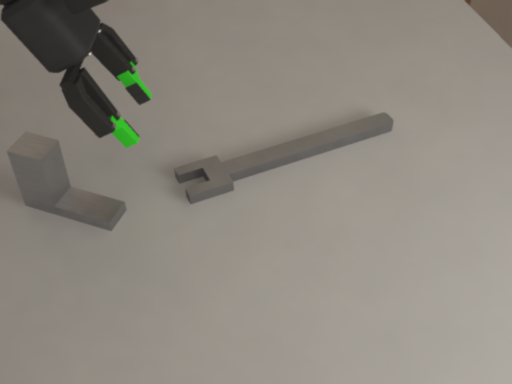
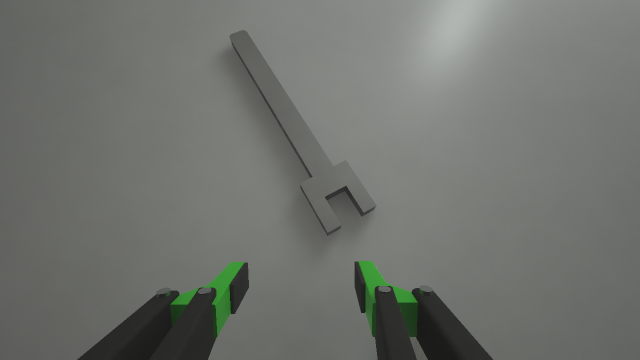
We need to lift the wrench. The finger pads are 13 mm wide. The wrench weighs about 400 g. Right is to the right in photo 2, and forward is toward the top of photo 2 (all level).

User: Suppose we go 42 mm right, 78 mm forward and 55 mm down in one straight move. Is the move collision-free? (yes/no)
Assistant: no
